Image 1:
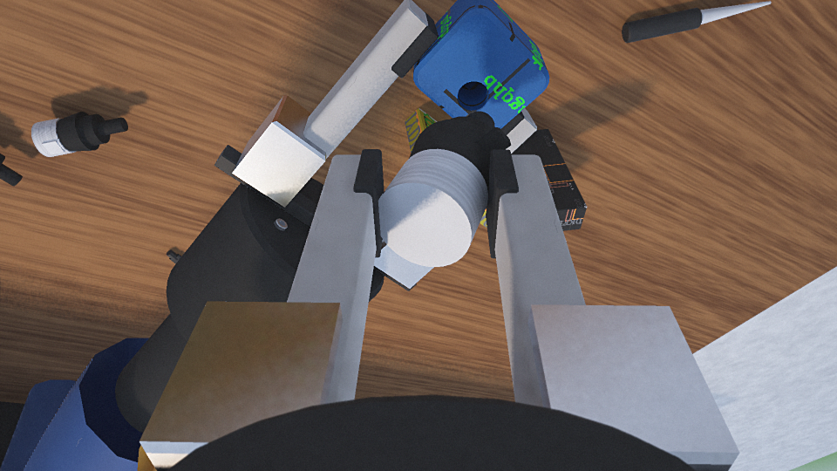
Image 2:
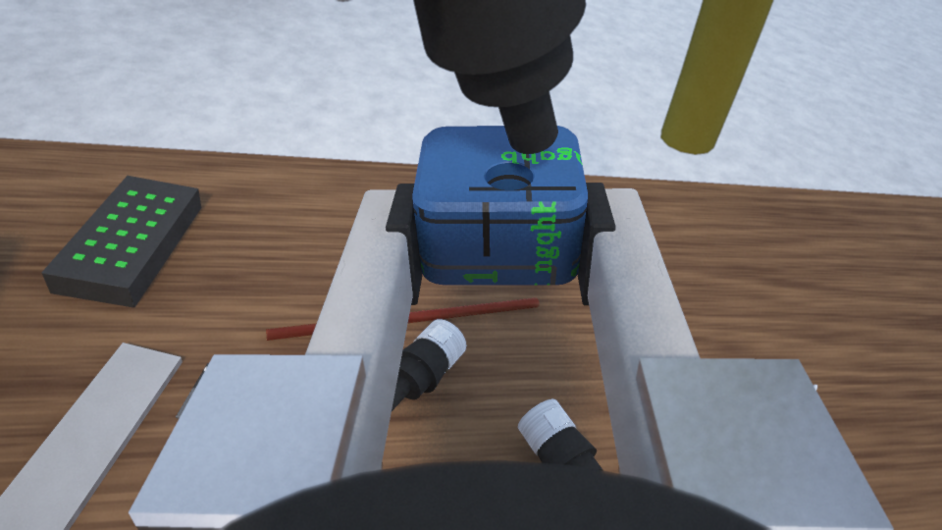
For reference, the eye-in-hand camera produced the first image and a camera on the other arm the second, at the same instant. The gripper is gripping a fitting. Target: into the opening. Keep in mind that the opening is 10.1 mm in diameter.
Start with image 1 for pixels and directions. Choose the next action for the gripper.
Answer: Swing the fitting's tail end 17° right and 5° to the far side, pivoting on its tip. Shift the fitting 1.2 mm left and 5.0 mm to the near side. Then slide it straight in.
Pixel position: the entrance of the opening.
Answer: (473, 96)
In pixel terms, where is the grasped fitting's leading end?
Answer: (480, 124)
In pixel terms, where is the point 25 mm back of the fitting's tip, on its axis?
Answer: (458, 162)
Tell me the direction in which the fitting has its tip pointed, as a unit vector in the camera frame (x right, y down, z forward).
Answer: [0.33, -0.58, 0.74]
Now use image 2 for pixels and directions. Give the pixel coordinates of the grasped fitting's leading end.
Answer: (533, 137)
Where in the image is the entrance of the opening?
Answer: (509, 175)
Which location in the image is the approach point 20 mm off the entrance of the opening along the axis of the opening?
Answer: (510, 86)
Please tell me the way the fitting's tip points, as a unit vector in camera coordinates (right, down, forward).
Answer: [0.28, 0.57, 0.77]
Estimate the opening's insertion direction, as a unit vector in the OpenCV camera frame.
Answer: [0.03, 0.73, 0.68]
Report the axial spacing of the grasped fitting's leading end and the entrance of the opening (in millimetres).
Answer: 10.3
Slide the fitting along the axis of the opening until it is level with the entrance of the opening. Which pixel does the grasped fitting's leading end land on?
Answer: (531, 181)
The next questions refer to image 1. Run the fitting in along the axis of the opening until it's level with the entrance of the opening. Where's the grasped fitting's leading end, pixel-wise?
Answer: (478, 109)
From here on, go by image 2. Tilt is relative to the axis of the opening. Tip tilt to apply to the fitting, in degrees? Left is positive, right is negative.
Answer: +14°
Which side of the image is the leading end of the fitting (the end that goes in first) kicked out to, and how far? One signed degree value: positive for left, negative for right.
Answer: -14°
